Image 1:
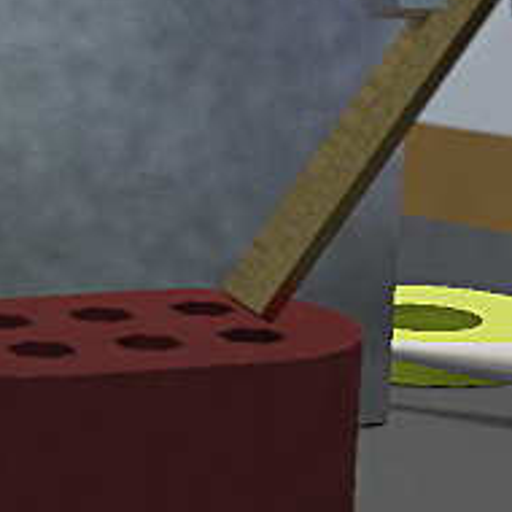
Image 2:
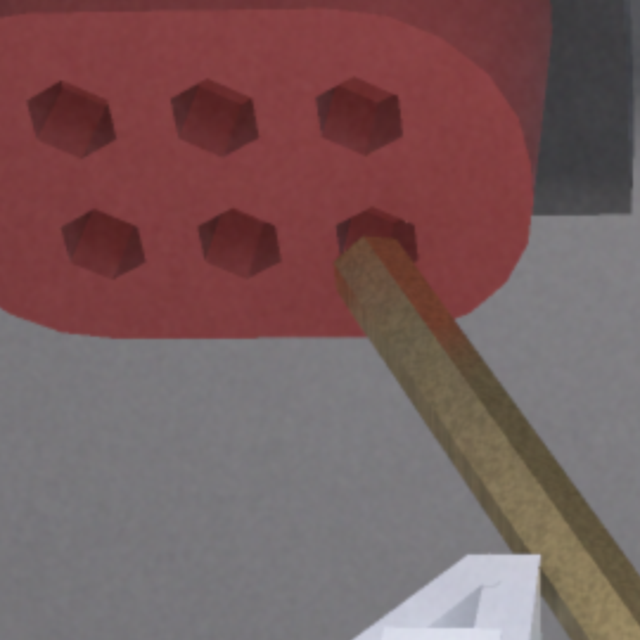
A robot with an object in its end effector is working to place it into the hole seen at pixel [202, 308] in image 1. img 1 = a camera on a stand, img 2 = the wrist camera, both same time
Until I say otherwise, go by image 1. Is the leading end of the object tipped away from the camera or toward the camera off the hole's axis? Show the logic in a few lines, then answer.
If it were straight, the object would be seen about 77° from end-on
It's seen about 86° from end-on
Its rear end leans 86 - 77 = 9° away from the camera, so its leading end points toward the camera
Answer: Toward
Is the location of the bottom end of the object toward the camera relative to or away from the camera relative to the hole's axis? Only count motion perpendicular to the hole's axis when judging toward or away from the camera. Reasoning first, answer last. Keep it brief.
Image 1: leading end at [246, 307], hole at [202, 308]
Image 2: leading end at [364, 261], hole at [359, 116]
Let g be the gap along the axis, d the offset away from image 1's camera, and s the offset to the right in image 1
s ≈ 3.7 mm
In image 1 it looks 0.2 mm out along the axis: 0.97 g + 0.23 d = 0.2
In image 2 it looks 9.4 mm out along the axis: 0.58 g - 0.81 d + 0.09 s = 9.4
Solving: g = 2.4 mm, d = -9.4 mm
Answer: Toward
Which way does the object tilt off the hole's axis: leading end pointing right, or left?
Left
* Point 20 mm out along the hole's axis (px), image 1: [211, 83]
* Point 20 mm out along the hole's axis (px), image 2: [309, 315]
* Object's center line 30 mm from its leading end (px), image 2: [589, 584]
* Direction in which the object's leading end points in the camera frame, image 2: [-0.50, -0.60, 0.63]
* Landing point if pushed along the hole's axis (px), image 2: [369, 239]
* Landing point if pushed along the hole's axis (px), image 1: [244, 335]
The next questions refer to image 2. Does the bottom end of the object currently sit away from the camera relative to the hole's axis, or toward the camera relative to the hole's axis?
Away
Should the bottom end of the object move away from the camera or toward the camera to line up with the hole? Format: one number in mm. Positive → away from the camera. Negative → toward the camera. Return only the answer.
-9.8
